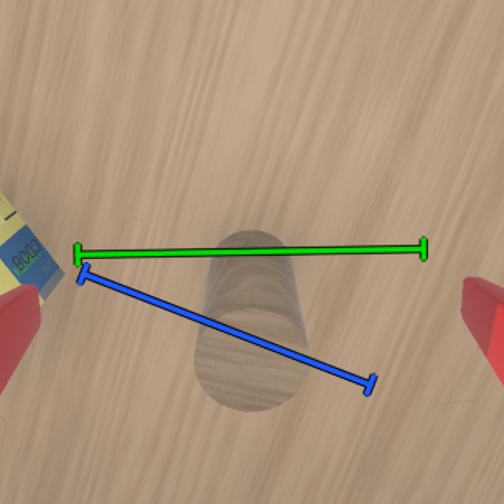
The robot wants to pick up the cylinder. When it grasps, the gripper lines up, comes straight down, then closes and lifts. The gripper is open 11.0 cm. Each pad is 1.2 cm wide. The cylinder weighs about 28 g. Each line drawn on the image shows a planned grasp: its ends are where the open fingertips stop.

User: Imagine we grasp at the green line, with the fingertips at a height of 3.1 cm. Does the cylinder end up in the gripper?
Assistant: No
